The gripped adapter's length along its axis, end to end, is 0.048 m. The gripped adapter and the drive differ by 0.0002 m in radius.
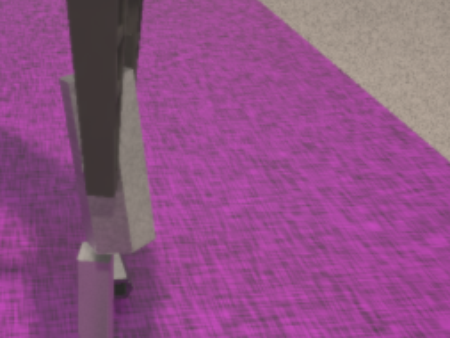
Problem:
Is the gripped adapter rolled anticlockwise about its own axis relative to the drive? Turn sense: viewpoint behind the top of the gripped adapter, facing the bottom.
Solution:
Yes
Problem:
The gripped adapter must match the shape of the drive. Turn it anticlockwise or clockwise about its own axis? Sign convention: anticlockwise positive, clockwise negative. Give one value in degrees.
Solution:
-28
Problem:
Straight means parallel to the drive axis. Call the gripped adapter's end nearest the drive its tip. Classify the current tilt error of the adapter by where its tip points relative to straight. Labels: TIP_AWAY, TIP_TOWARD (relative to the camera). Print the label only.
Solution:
TIP_TOWARD
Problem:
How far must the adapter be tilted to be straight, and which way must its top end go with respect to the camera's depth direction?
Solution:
11 degrees, top end toward the camera
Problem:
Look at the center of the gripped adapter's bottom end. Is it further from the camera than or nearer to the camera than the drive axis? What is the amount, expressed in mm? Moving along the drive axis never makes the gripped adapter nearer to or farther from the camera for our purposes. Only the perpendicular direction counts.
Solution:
1.2 mm nearer
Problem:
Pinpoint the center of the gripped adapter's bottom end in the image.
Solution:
[120, 241]
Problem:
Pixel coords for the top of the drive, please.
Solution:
[96, 252]
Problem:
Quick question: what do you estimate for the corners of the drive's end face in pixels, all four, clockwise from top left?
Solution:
[83, 241], [114, 244], [109, 263], [76, 259]
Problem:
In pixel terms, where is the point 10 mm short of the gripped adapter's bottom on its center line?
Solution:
[116, 208]
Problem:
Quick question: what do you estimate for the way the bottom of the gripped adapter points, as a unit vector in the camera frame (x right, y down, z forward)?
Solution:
[0.15, 0.92, 0.35]
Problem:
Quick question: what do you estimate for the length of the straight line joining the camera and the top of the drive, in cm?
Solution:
20.2 cm
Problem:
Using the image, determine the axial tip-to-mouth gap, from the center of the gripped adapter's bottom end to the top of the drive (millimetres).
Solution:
4.7
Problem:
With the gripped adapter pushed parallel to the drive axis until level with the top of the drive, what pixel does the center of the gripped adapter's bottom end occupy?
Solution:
[120, 254]
